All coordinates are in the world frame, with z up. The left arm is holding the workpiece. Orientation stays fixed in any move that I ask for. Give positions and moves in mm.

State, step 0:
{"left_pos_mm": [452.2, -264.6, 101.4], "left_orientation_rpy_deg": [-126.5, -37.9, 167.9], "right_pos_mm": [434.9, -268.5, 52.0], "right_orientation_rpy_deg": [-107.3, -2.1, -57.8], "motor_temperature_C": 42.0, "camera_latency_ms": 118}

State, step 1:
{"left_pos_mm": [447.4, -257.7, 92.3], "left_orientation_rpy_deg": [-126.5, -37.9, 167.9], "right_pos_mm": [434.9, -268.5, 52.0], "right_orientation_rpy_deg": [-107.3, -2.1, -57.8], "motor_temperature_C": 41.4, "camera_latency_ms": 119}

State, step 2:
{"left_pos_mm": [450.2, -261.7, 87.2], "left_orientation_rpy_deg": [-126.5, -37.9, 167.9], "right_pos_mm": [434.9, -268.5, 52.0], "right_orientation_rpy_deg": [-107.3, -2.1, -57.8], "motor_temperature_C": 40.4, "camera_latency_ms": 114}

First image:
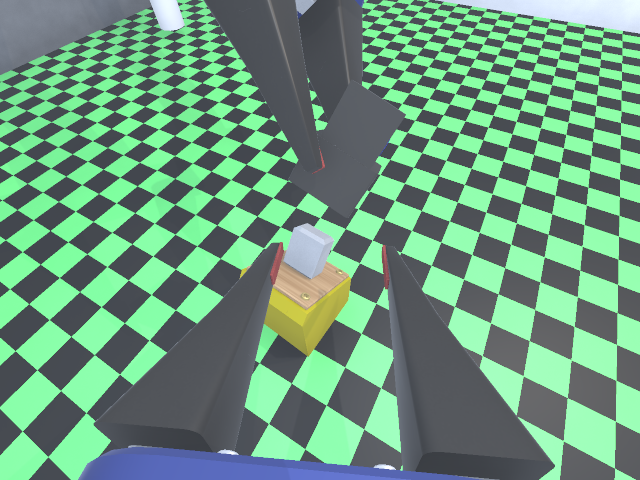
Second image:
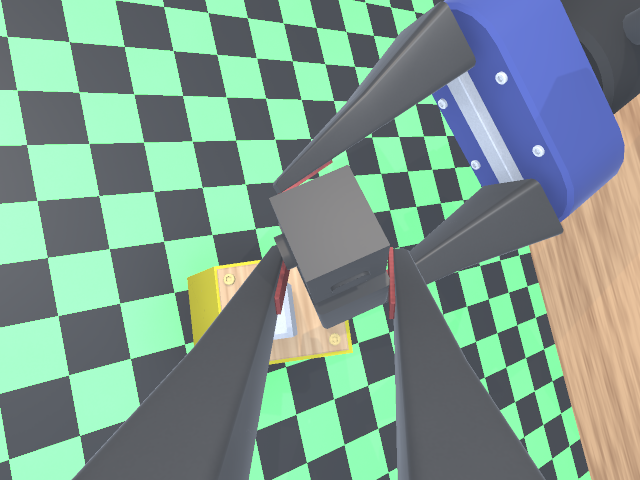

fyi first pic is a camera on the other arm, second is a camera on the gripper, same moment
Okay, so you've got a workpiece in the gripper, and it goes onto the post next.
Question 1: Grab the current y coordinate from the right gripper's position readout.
-268.5
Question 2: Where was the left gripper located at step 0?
[452.2, -264.6, 101.4]
